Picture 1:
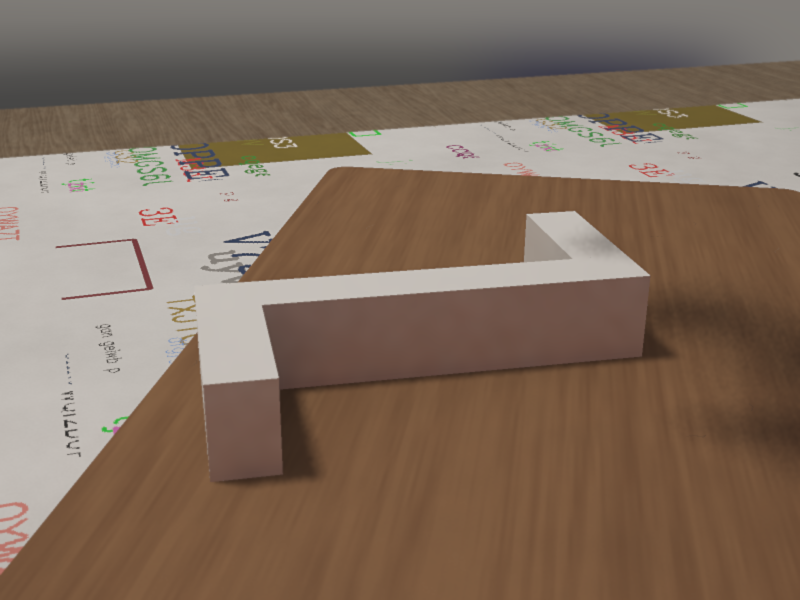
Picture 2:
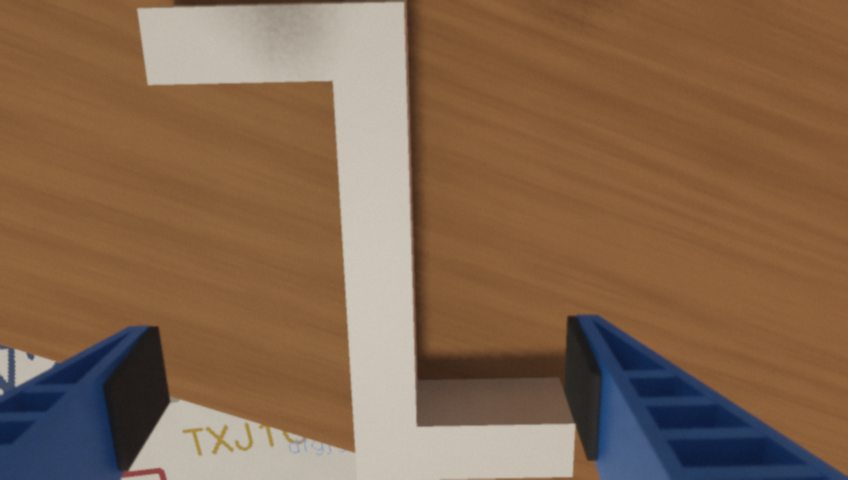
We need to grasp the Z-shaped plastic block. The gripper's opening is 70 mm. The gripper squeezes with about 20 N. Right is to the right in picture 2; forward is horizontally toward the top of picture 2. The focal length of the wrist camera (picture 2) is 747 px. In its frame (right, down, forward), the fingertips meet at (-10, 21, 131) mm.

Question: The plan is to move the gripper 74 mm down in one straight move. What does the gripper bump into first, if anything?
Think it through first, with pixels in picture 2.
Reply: Path of the gripper's tip: (364, 359) to (385, 229)
Height above the table: 150 mm to 76 mm
Nothing is in the way.
Answer: Nothing

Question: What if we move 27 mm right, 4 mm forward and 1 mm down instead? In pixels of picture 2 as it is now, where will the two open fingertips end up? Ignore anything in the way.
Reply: (321, 340) and (722, 330)

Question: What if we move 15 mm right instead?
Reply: (253, 364) and (653, 354)

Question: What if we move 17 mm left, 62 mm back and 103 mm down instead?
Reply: (237, 383) and (448, 378)

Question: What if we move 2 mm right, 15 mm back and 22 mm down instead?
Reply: (215, 378) and (549, 370)

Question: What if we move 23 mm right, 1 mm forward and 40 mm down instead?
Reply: (322, 275) and (634, 267)

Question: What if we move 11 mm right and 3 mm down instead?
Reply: (235, 355) and (625, 345)

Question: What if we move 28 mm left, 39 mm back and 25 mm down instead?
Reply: (96, 466) and (408, 459)
